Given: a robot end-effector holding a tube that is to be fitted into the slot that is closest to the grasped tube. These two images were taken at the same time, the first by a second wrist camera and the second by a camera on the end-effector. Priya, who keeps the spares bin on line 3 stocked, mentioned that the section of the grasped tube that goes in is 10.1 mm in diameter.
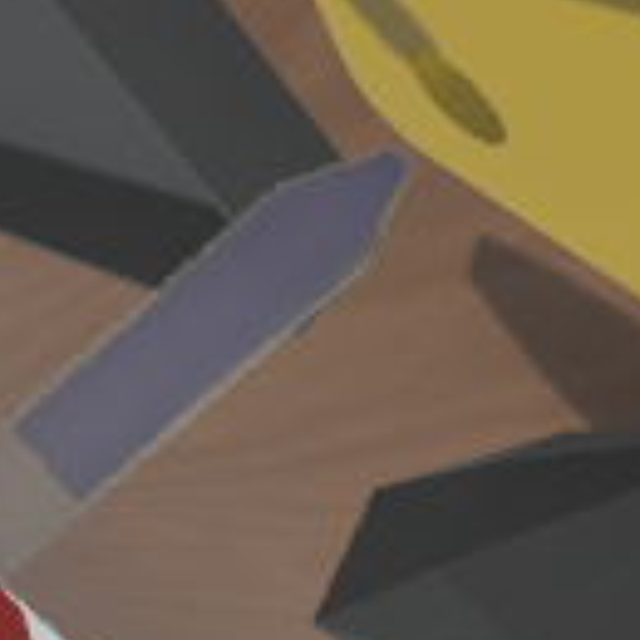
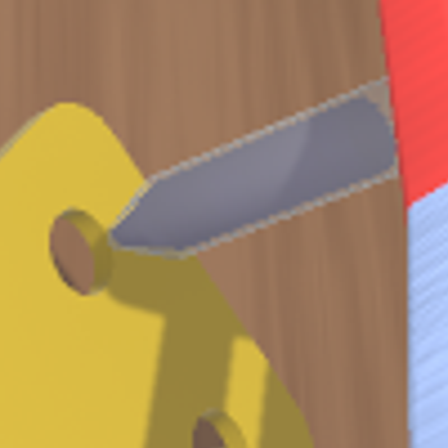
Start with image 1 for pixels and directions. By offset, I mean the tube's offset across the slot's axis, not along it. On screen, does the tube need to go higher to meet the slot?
Yes
